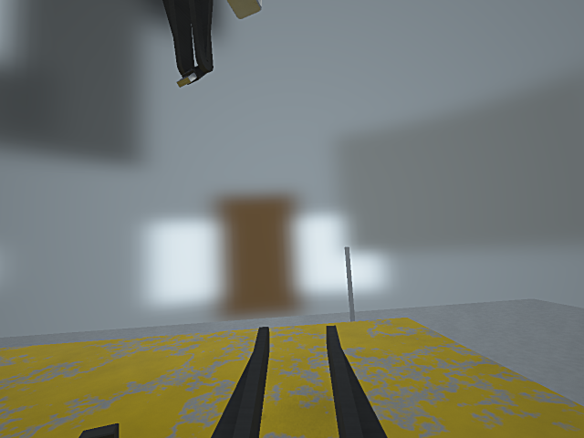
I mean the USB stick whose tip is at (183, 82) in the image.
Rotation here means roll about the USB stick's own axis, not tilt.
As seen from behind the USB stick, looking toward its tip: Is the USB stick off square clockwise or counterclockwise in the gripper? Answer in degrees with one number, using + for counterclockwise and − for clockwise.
-4
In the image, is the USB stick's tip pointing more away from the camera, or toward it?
toward
